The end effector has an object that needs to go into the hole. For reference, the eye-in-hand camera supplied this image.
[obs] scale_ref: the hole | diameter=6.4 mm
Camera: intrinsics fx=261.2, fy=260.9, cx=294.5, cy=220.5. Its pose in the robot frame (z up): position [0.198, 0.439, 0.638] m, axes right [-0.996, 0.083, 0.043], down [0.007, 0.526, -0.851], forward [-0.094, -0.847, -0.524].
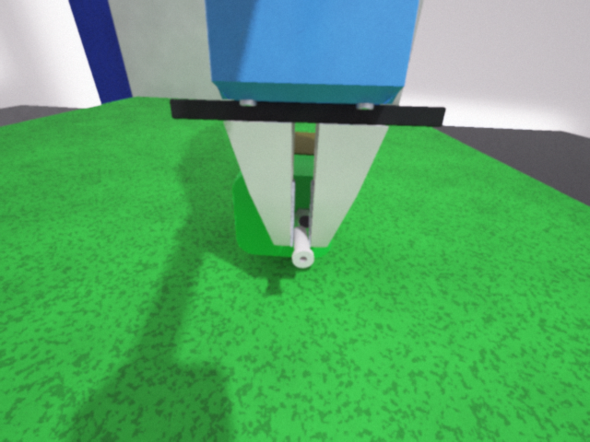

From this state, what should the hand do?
Tilt the object's back end 6° left, pivoting on its tip. Move the object 2.5 mm right and 1.2 mm toward the camera. Then slide it straight in.
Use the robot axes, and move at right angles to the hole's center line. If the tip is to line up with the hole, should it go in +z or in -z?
+z
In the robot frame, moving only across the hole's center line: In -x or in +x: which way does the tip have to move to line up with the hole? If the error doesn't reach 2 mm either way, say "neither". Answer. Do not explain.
-x
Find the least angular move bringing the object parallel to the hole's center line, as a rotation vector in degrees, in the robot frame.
[-1, 0, -6]
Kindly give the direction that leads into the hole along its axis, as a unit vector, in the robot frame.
[-0.13, -0.99, 0.00]
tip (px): (299, 231)
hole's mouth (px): (305, 221)
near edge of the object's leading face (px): (299, 225)
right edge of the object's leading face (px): (306, 231)
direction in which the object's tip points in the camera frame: [-0.05, -0.52, 0.85]
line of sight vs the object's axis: 34°
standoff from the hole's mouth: 6.5 mm
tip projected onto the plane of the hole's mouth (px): (300, 223)
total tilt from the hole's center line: 6°
